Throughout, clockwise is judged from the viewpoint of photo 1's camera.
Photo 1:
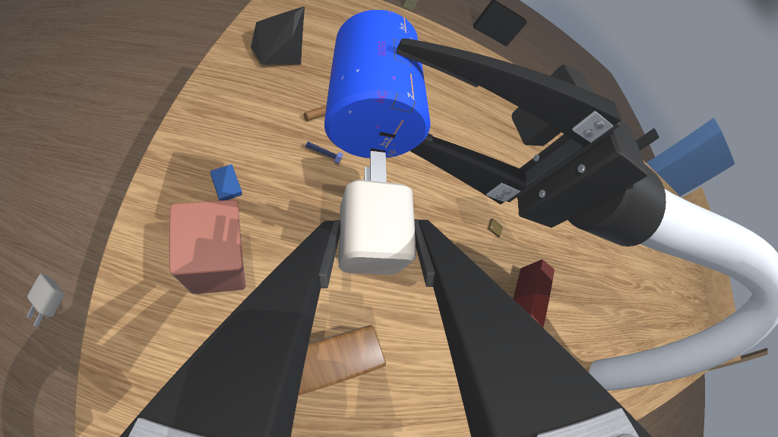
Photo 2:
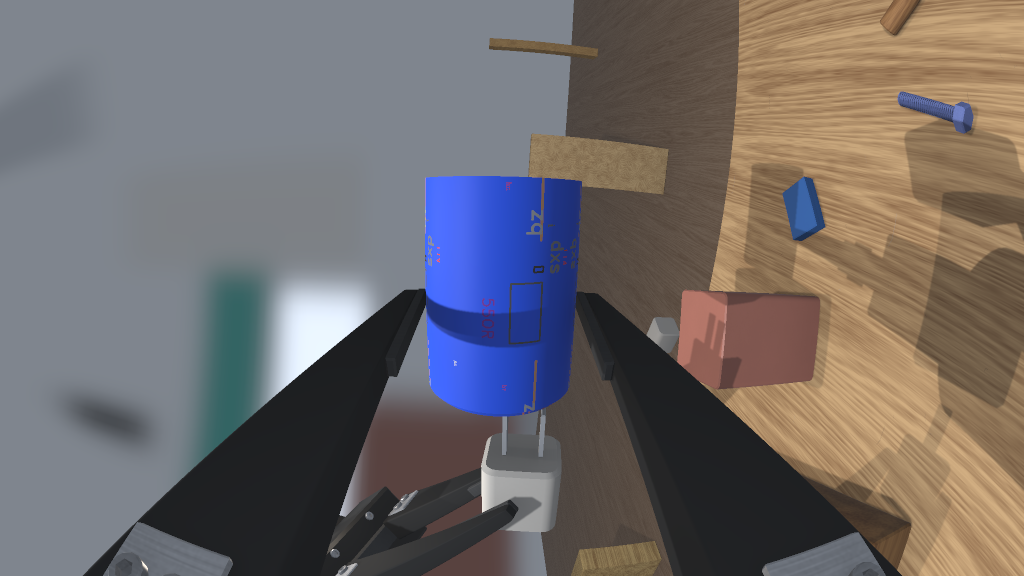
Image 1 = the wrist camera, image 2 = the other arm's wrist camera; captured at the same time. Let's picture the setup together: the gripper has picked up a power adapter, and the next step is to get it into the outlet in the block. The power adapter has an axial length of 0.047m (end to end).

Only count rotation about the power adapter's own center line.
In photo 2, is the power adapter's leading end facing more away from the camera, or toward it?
toward
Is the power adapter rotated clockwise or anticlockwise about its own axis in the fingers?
clockwise
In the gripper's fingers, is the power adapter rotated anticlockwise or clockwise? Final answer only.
clockwise
